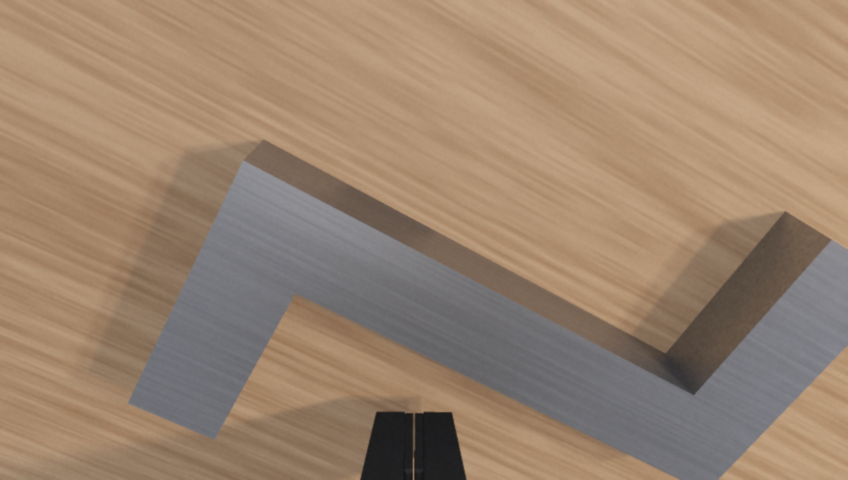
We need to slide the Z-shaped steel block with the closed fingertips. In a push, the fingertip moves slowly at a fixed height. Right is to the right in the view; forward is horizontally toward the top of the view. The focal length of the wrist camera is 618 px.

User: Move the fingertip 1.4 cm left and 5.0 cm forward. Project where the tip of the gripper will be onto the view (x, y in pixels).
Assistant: [336, 222]

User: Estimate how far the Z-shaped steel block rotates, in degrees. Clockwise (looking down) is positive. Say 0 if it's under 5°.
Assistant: 16

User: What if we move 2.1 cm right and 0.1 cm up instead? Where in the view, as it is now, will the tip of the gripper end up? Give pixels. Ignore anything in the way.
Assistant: [513, 443]

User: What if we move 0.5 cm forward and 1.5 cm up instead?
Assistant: [413, 471]
